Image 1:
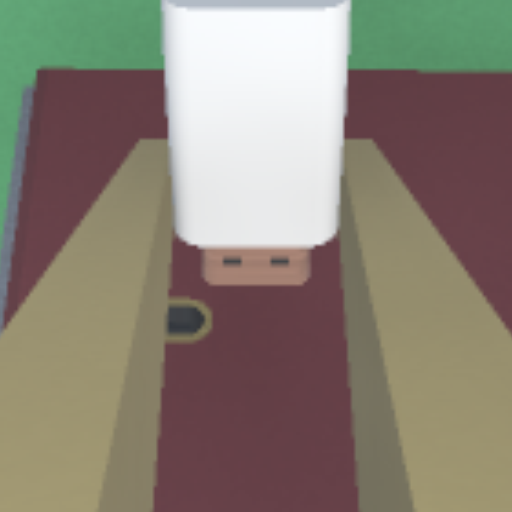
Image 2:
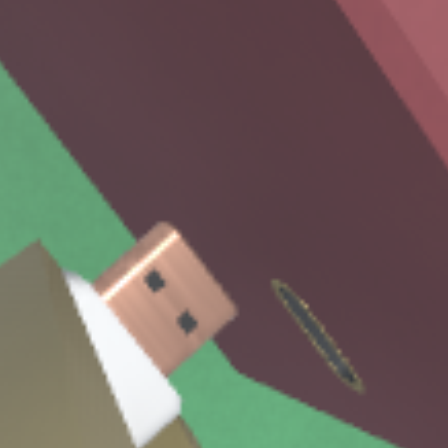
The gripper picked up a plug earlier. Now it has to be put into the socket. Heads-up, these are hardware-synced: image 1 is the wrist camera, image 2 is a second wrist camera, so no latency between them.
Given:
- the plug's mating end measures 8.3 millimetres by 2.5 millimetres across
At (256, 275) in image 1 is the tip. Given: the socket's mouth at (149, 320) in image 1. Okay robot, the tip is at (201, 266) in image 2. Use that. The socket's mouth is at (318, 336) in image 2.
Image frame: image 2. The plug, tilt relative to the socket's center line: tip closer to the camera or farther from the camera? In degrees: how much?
0°
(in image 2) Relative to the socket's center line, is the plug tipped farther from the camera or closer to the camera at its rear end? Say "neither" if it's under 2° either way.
neither
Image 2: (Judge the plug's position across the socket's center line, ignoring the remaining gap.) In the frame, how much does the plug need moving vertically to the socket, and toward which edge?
9 mm, toward the bottom edge
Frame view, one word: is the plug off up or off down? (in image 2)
up
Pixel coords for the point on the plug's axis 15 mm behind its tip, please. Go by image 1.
(256, 144)
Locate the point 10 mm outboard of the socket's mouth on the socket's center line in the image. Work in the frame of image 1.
(143, 239)
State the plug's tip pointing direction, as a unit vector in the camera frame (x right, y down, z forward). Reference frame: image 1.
[0.00, 0.67, 0.75]
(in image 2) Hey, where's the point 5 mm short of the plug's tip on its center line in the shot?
(145, 316)
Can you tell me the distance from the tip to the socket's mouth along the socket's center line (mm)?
3
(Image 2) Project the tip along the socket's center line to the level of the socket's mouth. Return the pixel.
(234, 236)
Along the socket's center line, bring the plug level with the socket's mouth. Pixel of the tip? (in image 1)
(255, 298)
